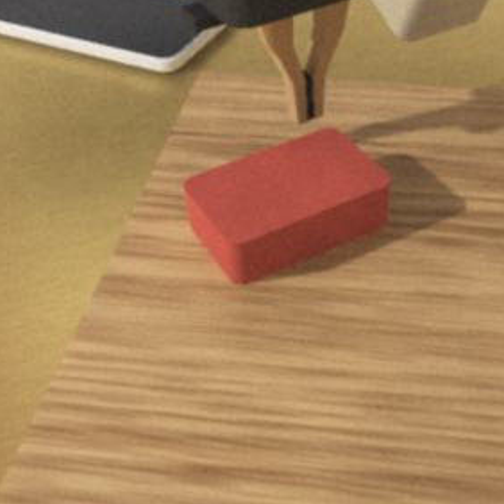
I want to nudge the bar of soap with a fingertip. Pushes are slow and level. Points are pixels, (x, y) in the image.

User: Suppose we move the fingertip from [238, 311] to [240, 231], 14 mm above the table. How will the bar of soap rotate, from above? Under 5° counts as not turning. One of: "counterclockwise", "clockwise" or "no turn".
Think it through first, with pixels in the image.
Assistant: In the image, it goes mostly up.
The center of mass is at [287, 202]. Projected to the push's height, it's at [287, 197].
The push's line passes left of the center of mass.
Pushing up, left of the center of mass, turns it clockwise.
Answer: clockwise
